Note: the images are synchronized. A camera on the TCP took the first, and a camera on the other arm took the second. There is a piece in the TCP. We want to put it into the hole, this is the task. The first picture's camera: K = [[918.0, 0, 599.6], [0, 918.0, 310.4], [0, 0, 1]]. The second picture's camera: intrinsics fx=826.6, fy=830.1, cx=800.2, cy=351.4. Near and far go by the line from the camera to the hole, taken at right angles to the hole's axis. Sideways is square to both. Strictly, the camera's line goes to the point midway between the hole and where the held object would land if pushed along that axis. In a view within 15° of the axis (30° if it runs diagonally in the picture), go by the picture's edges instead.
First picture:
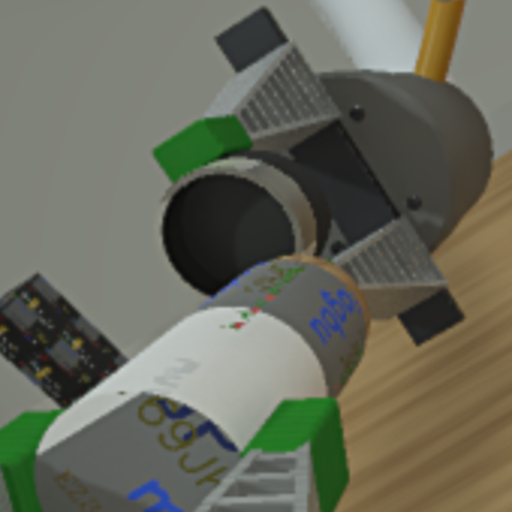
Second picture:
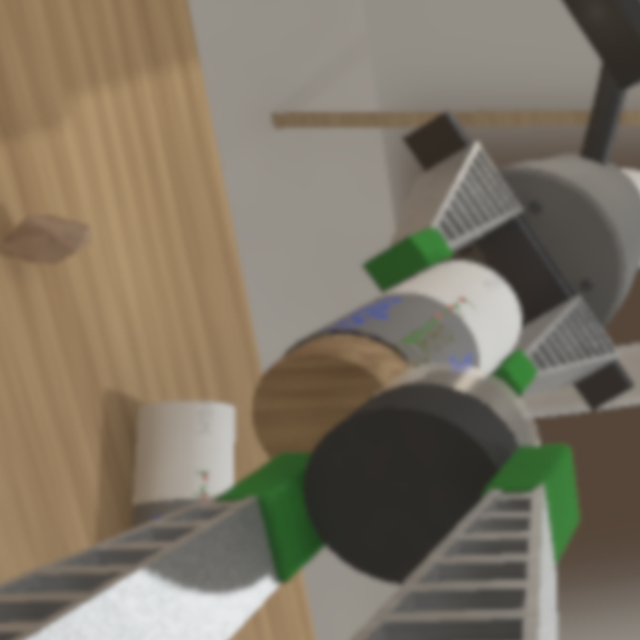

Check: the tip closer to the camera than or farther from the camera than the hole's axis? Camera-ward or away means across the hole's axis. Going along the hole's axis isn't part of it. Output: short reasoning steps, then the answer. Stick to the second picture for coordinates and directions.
The second picture: tip at (327, 423), hole at (453, 443)
The first picture: tip at (307, 314), hole at (228, 239)
Let g be the gap along the axis, d the offset away from the second picture's camera, and s the offset downward in the second picture
s ≈ -19.2 mm
In the second picture it looks -10.4 mm out along the axis: 0.49 g - 0.86 d - 0.1 s = -10.4
In the first picture it looks -3.8 mm out along the axis: 0.43 g + 0.59 d + 0.68 s = -3.8
Solving: g = 1.0 mm, d = 14.9 mm
Answer: farther
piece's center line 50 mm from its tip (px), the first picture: (226, 402)
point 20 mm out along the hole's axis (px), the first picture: (192, 263)
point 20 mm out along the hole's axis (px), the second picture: (483, 407)
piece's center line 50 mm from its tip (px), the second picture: (422, 348)
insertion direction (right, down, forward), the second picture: [0.06, 0.29, -0.95]
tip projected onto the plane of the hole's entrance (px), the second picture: (325, 425)
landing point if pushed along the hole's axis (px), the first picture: (308, 313)
